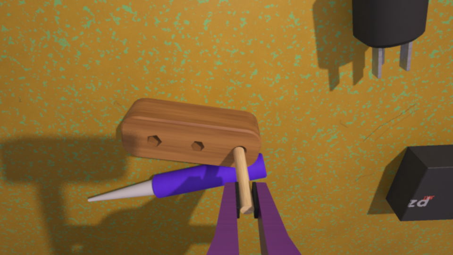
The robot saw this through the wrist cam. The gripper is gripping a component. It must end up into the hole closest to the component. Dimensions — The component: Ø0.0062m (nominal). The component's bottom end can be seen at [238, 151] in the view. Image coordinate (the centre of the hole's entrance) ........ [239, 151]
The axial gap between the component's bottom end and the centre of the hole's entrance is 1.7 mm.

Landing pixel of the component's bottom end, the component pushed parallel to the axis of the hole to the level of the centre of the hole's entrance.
[238, 149]

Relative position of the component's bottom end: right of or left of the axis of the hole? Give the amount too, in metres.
Left, 0.0007 m

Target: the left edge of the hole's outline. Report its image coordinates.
[234, 151]

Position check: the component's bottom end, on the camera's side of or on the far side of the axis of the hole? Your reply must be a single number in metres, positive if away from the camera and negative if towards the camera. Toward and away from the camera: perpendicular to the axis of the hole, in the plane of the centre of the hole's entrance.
-0.0015

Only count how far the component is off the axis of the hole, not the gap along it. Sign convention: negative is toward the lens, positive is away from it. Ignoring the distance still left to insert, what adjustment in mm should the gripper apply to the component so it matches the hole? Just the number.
1.5

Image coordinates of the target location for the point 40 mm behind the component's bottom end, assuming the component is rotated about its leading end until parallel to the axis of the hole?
[243, 208]

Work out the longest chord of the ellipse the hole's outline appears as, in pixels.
11 px

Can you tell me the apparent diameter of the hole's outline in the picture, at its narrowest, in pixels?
9 px

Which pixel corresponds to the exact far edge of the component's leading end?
[239, 155]

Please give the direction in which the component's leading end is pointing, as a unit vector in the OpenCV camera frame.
[-0.05, -0.56, 0.82]

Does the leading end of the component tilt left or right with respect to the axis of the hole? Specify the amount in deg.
Left, 2°

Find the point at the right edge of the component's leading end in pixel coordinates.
[244, 150]

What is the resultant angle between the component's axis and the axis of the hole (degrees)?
2°
